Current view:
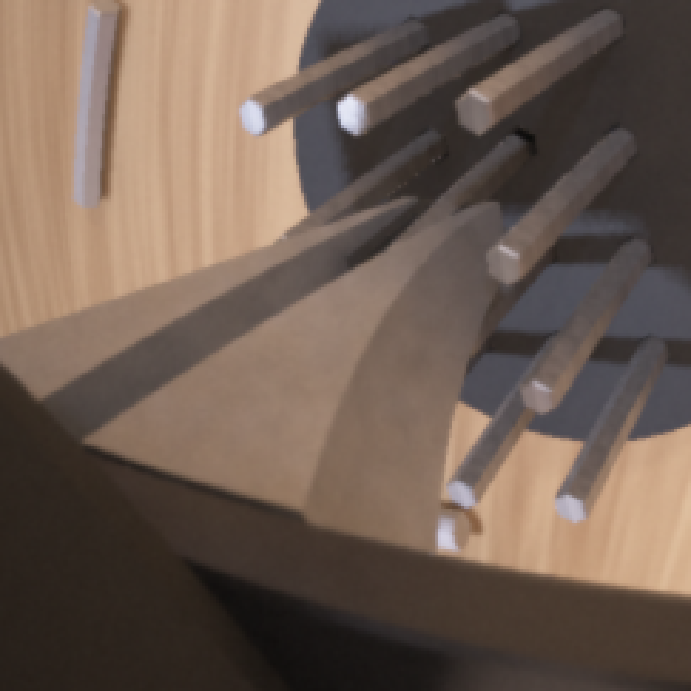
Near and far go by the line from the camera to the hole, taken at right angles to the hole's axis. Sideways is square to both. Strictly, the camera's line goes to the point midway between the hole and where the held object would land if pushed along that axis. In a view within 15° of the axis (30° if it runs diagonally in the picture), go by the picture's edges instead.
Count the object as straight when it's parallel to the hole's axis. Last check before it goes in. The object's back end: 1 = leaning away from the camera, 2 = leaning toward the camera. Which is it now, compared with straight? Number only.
2
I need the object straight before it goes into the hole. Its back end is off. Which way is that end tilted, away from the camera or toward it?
Toward the camera.
